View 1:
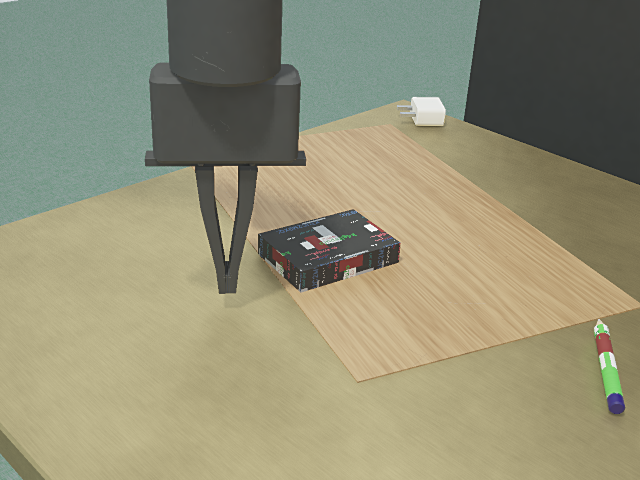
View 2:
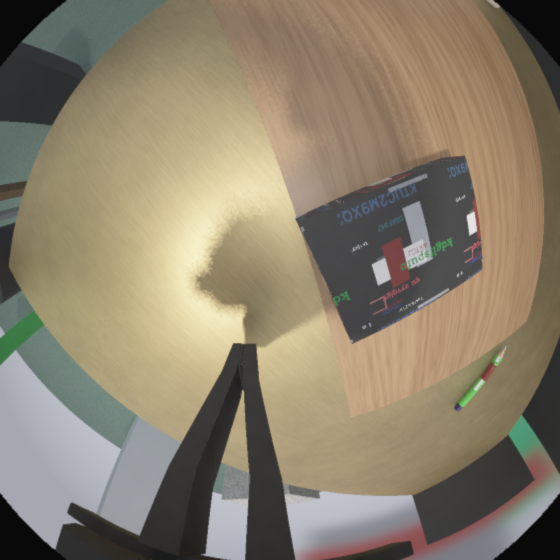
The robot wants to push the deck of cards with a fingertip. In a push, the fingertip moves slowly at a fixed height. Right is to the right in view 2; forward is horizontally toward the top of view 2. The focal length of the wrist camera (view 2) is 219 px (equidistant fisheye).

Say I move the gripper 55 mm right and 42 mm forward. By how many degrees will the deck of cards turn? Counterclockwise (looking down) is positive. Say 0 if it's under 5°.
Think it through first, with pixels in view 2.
The push goes from (246, 357) to (355, 288).
In view 2, it goes mostly right.
The center of mass is at (408, 244). Projected to the push's height, it's at (413, 247).
The push's line passes through the center of mass.
Pushing right, through the center of mass, slides it with almost no turn.
Answer: 0

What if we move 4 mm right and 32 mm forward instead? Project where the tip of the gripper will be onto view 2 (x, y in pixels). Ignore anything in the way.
(248, 307)

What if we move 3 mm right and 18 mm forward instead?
(248, 332)
